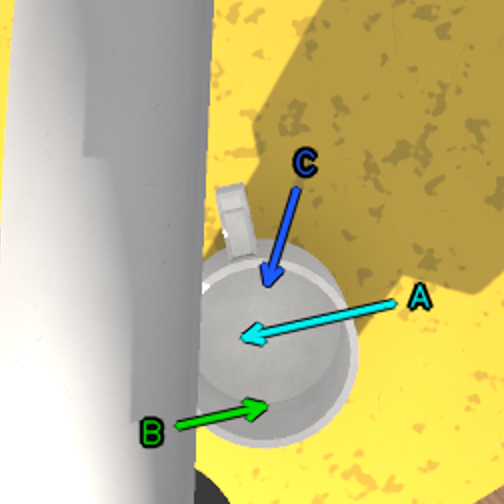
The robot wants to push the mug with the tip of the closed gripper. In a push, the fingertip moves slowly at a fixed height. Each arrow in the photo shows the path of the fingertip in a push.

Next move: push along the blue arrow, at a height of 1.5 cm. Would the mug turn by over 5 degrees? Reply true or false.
false
